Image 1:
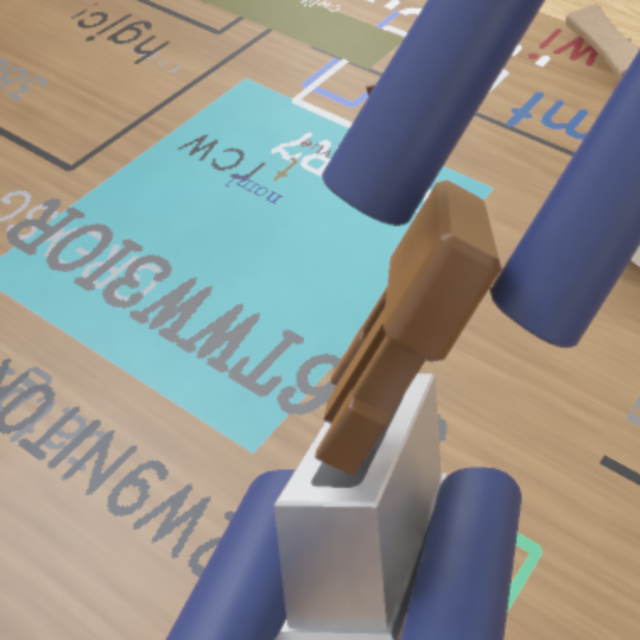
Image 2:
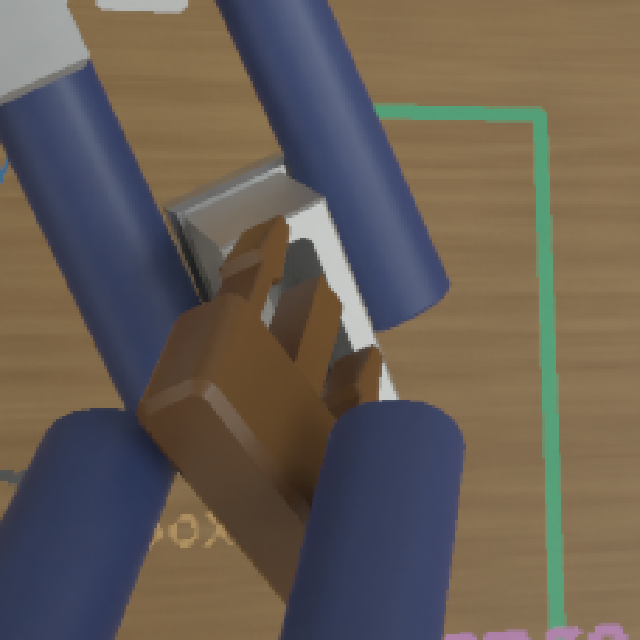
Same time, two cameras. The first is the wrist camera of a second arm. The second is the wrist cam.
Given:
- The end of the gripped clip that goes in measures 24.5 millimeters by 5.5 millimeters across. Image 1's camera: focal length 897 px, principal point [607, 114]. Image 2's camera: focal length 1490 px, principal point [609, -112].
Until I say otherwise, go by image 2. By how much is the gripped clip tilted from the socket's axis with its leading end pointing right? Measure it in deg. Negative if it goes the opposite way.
26
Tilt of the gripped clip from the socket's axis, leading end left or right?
right
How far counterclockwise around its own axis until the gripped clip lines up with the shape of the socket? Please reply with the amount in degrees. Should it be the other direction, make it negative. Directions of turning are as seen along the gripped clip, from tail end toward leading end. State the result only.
-13
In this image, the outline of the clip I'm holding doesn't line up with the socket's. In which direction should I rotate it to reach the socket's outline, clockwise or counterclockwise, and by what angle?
Clockwise, 13°.
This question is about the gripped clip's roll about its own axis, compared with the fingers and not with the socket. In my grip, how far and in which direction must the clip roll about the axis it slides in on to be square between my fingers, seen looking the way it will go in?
27° clockwise
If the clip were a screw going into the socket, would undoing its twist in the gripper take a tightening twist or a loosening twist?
It would take a tightening twist of 27 degrees.
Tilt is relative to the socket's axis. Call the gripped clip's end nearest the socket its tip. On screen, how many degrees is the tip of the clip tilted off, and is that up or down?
20°, up
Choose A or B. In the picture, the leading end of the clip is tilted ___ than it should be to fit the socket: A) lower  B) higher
B
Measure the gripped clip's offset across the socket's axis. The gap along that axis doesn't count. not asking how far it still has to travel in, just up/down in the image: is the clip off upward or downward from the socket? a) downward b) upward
b
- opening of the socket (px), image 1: [364, 430]
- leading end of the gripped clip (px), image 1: [342, 421]
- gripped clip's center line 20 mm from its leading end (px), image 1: [420, 295]
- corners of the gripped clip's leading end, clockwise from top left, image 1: [331, 374], [365, 390], [354, 476], [313, 458]
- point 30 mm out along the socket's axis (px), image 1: [347, 232]
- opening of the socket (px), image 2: [320, 344]
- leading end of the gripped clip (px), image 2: [313, 297]
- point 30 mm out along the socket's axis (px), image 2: [411, 424]
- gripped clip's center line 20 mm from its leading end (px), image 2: [277, 416]
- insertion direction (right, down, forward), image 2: [-0.47, 0.00, 0.88]
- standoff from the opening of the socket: 6 mm
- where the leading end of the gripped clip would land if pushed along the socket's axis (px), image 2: [296, 283]
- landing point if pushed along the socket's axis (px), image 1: [345, 464]
